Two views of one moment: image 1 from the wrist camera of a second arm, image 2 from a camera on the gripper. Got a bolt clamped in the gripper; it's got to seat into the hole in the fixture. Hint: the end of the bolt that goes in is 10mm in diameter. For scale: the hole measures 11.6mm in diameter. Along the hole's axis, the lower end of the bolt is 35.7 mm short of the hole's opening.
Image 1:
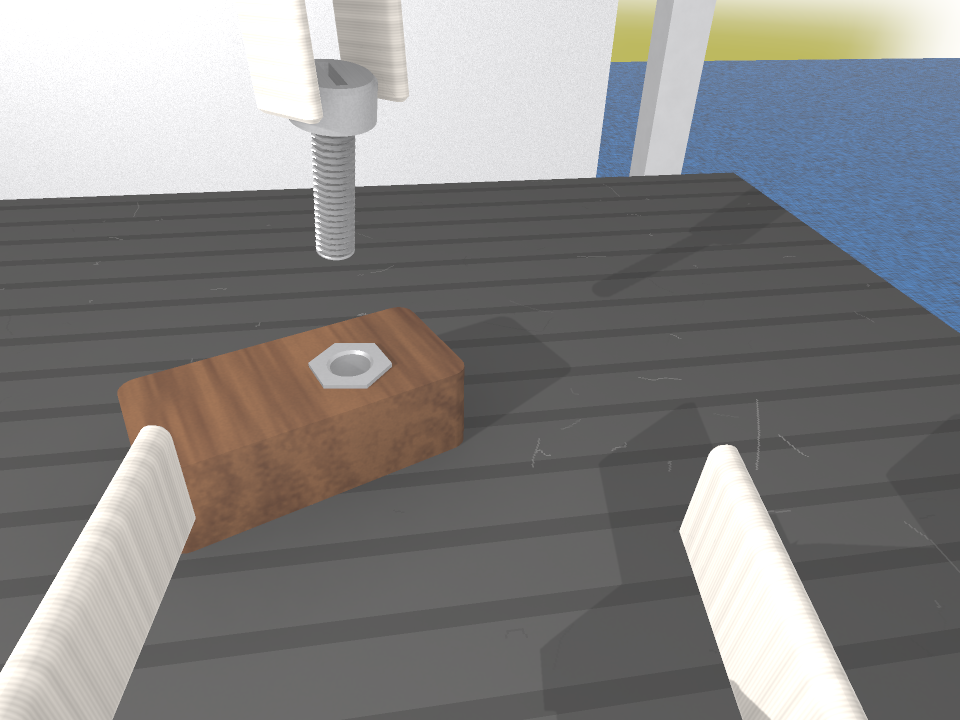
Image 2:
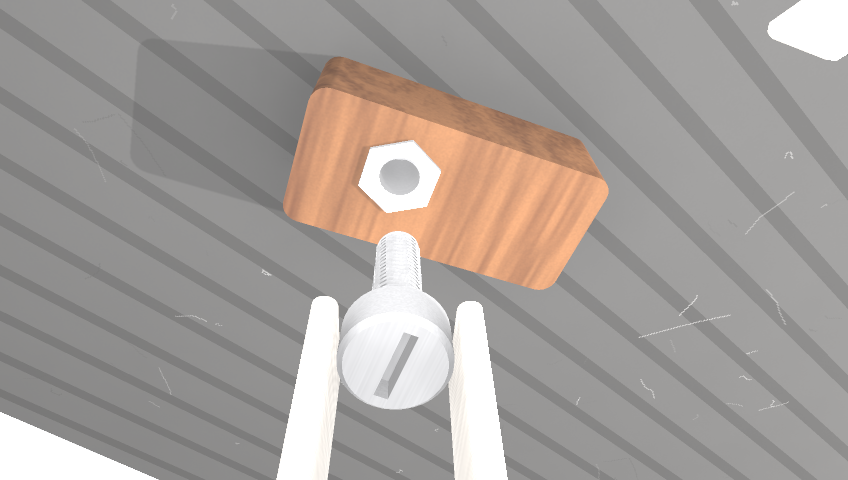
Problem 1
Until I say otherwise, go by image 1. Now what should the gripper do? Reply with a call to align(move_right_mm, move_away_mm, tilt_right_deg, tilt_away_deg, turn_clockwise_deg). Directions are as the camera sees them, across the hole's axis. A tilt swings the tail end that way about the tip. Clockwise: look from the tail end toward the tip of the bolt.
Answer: align(0.4, 0.8, -5, 8, 0)
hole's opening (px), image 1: (350, 363)
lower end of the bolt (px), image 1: (335, 250)
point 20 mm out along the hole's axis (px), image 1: (343, 302)
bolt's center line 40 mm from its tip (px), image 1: (332, 90)
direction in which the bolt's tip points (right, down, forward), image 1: [-0.13, 0.73, 0.67]
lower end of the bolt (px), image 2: (398, 249)
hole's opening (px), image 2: (399, 178)
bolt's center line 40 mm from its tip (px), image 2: (395, 353)
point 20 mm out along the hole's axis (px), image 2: (396, 215)
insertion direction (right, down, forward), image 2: [-0.01, -0.56, 0.83]
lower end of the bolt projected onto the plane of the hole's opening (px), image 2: (402, 177)
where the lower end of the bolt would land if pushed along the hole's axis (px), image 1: (348, 364)
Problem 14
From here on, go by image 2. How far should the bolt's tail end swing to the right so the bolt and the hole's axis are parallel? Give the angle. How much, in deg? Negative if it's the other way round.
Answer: -0.8
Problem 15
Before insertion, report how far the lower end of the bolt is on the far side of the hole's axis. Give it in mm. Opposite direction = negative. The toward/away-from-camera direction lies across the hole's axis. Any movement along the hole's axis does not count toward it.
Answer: -0.4
